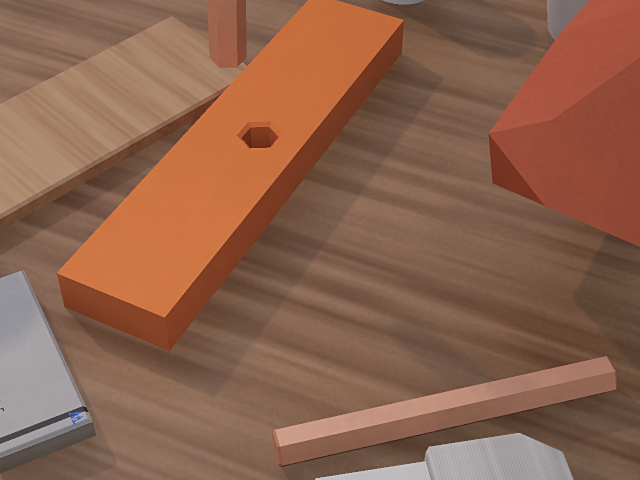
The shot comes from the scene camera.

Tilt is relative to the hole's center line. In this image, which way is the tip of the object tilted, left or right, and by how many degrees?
Left, 2 degrees
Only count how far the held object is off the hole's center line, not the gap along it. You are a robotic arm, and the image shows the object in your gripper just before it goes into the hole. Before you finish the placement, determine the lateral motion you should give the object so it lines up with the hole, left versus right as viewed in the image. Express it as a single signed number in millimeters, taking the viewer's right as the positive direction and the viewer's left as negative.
+5.1 mm
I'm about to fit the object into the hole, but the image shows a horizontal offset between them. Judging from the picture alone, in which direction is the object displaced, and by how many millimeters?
Left, 5.1 mm.
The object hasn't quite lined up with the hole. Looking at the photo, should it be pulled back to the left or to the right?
It should be pulled back to the right.
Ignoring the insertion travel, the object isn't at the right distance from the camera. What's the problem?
It's too close to the camera.
